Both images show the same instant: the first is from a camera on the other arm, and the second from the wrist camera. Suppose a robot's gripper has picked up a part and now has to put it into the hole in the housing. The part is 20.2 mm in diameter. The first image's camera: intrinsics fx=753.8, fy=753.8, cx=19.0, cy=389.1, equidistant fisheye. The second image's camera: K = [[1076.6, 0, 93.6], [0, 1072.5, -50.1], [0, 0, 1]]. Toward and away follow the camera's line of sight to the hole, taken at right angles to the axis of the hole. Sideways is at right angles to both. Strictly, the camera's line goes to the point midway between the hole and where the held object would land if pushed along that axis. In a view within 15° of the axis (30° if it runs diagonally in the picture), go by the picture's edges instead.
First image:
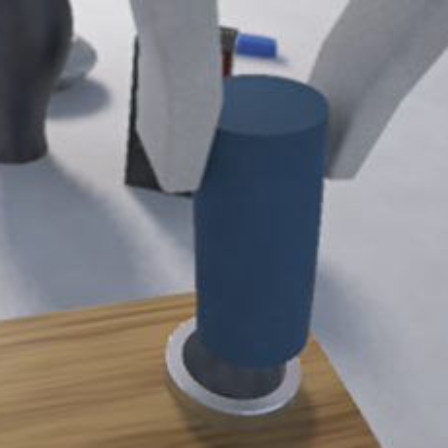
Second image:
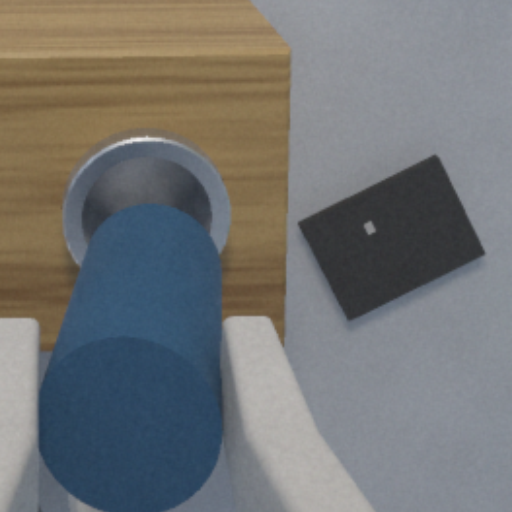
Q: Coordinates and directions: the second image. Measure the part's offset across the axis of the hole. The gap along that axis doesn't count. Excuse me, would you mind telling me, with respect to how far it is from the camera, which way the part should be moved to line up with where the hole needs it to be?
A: Nearer the camera
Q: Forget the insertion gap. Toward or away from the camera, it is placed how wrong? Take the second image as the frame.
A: Too far away from the camera
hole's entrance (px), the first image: (234, 359)
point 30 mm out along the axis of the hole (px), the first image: (266, 230)
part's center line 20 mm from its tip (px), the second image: (142, 330)
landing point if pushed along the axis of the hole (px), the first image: (240, 371)
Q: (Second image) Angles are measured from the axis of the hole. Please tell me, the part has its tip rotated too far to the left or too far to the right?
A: Too far to the right.
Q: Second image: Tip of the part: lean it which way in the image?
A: Left
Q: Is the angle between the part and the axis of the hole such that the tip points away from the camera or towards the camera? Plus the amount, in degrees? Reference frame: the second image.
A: 5.1° away
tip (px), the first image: (252, 327)
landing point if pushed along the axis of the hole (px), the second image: (146, 238)
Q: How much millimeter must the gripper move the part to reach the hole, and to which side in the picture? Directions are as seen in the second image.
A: 0.7 mm to the right
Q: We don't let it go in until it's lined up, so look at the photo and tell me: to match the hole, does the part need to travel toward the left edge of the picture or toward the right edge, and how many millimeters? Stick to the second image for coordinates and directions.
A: Toward the right edge, 0.7 mm
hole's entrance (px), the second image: (146, 219)
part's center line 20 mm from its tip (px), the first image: (256, 234)
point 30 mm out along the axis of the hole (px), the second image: (165, 312)
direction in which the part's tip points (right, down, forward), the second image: [0.12, -0.09, 0.99]
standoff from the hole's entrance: 11.2 mm
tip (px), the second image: (152, 270)
